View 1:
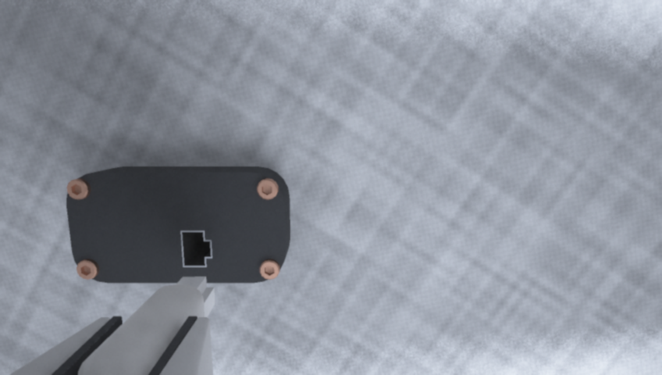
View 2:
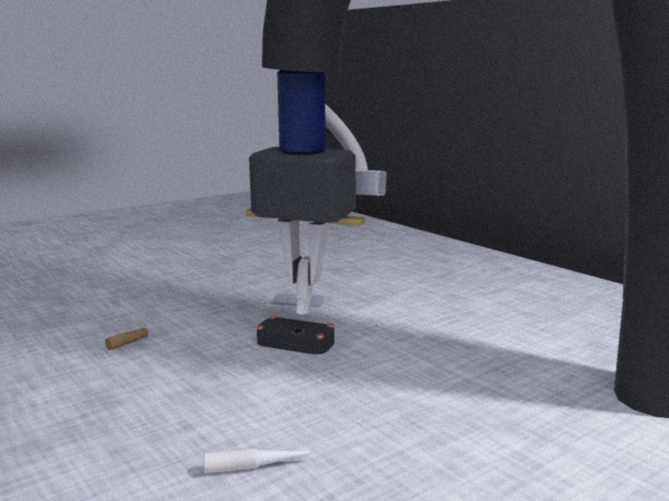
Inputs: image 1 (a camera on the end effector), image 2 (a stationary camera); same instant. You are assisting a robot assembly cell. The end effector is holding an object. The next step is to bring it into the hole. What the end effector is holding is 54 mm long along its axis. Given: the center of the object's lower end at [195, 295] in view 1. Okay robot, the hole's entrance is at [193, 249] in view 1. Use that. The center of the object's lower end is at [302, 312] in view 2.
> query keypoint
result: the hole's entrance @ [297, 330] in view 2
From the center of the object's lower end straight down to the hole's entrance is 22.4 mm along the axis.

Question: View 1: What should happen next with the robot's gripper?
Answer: Tilt the object's back end 4° to the left and 5° toward the bottom of the picture, pivoting on its tip. Shift the object 7.9 mm to the left and 6.5 mm toward the top of the picture. Then push it straight in.
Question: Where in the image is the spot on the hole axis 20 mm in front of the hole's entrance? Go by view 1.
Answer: [169, 271]
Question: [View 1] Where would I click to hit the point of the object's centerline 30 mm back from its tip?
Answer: [157, 348]
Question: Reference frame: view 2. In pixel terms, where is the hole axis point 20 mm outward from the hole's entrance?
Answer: [297, 311]
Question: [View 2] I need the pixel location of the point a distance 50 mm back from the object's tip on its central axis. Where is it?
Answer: [306, 261]
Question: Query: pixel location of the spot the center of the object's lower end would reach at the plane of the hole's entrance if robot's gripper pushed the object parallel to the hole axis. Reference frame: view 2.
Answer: [302, 334]
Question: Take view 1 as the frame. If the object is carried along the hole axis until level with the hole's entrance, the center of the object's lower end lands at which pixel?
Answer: [217, 267]
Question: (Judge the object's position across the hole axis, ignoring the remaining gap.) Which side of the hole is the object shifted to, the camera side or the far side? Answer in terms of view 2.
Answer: The camera side, 9.1 mm.
